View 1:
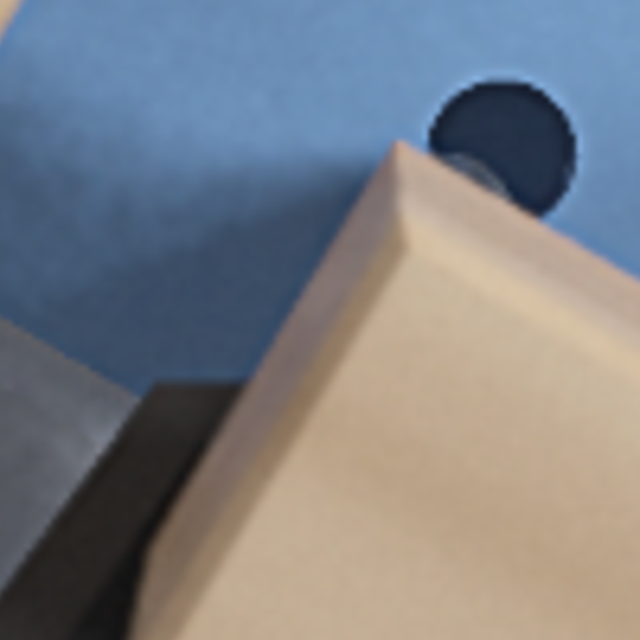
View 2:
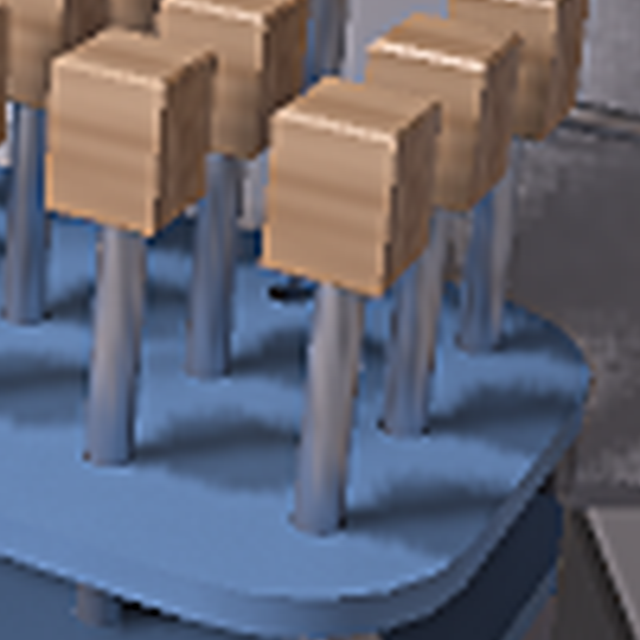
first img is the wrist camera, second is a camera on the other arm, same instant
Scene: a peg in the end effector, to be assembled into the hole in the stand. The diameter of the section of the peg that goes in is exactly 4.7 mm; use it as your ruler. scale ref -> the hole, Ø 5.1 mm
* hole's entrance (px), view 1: (501, 154)
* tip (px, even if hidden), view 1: (443, 220)
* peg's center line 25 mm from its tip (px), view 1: (459, 333)
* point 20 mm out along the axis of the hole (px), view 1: (501, 279)
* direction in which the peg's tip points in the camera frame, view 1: [-0.05, 0.02, 1.00]
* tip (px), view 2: (305, 283)
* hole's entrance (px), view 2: (290, 294)
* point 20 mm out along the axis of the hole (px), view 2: (305, 126)
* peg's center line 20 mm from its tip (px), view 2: (317, 122)
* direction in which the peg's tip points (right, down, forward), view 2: [-0.01, 0.91, 0.41]
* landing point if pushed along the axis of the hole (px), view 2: (305, 285)
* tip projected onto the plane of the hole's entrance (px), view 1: (443, 219)
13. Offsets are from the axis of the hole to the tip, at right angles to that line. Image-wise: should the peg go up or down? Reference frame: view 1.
Up
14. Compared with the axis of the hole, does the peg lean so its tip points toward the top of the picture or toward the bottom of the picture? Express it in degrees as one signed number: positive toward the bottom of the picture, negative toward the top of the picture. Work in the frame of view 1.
4
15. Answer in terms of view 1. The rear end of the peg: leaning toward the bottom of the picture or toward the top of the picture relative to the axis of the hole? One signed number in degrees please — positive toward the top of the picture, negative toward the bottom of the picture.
4
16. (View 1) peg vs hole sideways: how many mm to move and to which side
2.0 mm, right
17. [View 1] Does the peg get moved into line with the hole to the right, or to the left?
right
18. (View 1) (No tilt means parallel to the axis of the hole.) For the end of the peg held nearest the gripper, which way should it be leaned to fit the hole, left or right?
left
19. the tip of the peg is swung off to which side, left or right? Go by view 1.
left
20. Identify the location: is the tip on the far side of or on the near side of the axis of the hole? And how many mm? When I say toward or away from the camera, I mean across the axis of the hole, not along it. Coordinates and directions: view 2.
far side, 2.5 mm
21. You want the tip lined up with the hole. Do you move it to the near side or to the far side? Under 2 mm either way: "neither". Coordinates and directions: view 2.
near side
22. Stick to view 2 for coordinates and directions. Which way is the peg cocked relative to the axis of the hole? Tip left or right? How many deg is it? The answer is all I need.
right, 1 degree
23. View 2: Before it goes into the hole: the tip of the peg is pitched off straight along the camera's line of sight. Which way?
Away from the lens
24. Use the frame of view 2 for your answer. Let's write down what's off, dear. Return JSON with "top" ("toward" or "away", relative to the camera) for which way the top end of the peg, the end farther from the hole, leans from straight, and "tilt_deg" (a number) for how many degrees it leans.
{"top": "toward", "tilt_deg": 4}
